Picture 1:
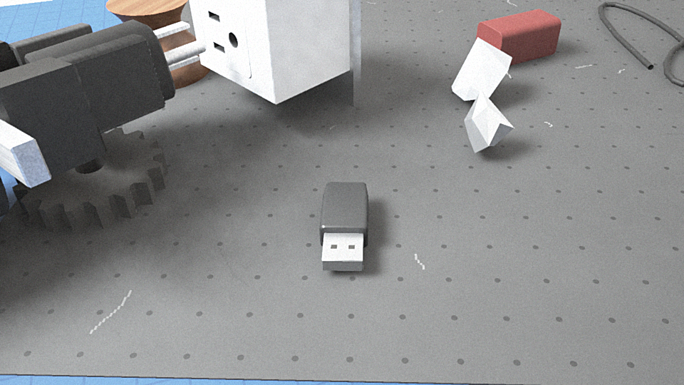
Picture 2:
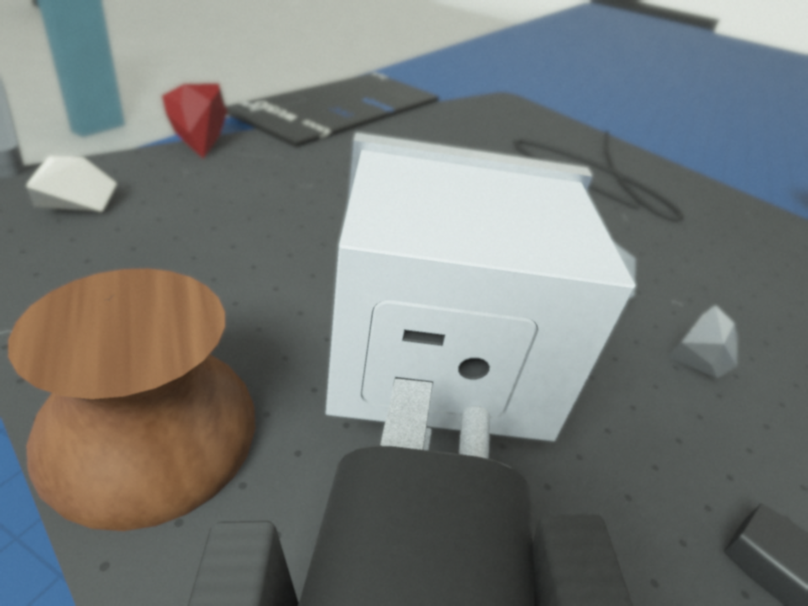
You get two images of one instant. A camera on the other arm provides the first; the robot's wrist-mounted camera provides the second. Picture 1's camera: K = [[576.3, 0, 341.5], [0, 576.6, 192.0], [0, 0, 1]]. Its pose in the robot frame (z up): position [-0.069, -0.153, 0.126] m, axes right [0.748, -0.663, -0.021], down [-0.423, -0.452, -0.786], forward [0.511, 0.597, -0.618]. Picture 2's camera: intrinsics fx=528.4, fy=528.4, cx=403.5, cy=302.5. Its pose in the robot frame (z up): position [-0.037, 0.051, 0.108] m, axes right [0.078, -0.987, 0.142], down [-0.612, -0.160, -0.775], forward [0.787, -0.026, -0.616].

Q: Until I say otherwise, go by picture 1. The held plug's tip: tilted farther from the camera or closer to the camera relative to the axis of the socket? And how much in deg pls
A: closer, 7°
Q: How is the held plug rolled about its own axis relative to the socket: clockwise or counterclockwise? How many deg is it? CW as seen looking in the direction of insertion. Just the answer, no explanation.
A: counterclockwise, 9°
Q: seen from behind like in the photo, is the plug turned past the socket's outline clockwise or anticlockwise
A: anticlockwise
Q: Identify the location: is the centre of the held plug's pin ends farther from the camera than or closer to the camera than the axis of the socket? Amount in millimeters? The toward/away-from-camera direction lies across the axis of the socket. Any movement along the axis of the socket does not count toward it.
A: farther, 0.4 mm
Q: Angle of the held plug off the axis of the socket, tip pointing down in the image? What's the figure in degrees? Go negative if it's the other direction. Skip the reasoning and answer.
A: 0
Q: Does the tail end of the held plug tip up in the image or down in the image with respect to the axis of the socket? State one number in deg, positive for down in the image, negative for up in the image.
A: 0
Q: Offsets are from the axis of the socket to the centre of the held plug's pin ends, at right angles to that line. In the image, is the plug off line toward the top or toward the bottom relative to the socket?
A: Toward the top
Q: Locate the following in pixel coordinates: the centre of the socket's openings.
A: (224, 35)
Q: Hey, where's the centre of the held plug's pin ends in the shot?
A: (197, 42)
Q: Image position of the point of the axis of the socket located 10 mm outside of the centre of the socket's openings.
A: (202, 43)
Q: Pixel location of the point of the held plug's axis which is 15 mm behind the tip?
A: (160, 56)
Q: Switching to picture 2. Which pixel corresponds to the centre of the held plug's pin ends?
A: (442, 408)
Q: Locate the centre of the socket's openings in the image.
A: (444, 365)
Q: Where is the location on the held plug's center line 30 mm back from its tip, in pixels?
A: (421, 587)
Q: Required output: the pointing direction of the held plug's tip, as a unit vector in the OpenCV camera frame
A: [0.15, -0.65, 0.75]
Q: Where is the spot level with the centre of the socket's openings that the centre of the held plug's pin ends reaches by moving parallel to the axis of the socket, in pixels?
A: (441, 362)
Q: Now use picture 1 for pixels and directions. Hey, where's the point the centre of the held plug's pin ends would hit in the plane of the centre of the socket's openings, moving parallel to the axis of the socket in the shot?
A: (222, 33)
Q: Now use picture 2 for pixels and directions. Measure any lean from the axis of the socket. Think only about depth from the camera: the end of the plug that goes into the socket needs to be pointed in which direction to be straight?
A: Away from the camera
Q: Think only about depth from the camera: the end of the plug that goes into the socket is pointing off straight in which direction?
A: Toward the camera
